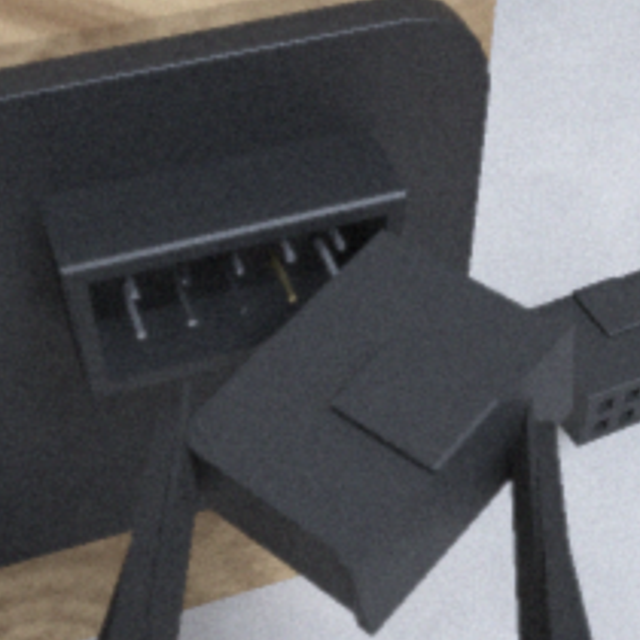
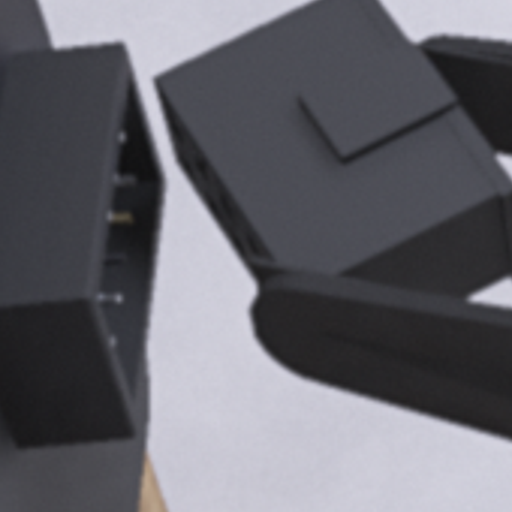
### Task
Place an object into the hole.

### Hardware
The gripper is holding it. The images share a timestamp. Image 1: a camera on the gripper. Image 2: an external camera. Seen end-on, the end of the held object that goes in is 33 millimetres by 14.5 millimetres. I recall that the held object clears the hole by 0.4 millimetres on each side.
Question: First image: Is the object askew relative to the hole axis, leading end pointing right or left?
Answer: Left

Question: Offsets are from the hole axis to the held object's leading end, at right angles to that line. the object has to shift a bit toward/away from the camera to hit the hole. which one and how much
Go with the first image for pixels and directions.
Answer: toward, 2.5 mm

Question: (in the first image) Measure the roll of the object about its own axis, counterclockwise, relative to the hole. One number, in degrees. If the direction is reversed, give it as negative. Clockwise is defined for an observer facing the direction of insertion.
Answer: 11.1

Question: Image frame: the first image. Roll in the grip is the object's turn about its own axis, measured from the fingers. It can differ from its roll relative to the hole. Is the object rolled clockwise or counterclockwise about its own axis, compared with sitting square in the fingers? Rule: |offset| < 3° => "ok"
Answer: Counterclockwise

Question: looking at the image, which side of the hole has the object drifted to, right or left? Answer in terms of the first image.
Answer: right

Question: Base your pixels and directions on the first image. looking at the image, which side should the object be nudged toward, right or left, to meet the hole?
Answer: left
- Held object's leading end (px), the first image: (292, 368)
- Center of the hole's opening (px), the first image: (245, 300)
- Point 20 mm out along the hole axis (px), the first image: (302, 426)
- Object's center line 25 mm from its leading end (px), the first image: (472, 482)
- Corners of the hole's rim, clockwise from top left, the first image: (86, 283), (387, 214), (383, 314), (108, 383)
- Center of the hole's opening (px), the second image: (131, 235)
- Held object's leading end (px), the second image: (232, 226)
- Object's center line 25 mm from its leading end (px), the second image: (443, 121)
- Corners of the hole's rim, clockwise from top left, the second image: (129, 72), (162, 180), (133, 405), (97, 297)
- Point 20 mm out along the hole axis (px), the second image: (324, 216)
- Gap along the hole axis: 9.9 mm
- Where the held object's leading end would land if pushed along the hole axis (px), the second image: (138, 235)
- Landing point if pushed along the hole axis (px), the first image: (265, 308)
